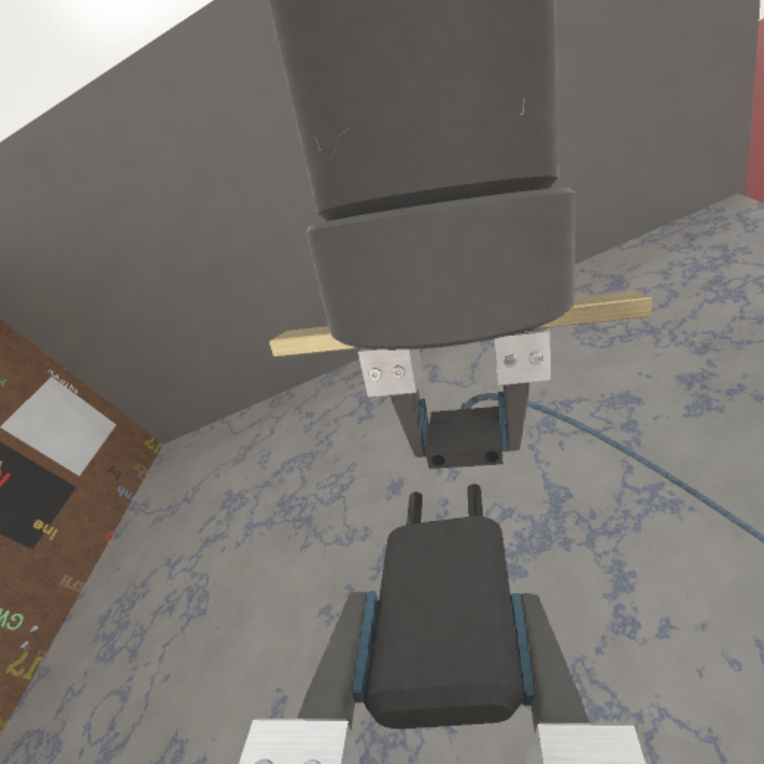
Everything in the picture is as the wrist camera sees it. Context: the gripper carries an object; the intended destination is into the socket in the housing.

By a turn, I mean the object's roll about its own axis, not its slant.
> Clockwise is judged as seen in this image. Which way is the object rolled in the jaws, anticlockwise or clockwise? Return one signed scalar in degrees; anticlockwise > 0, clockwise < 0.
11.7
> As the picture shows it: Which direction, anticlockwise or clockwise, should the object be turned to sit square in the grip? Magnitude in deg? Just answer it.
clockwise, 11.7 deg
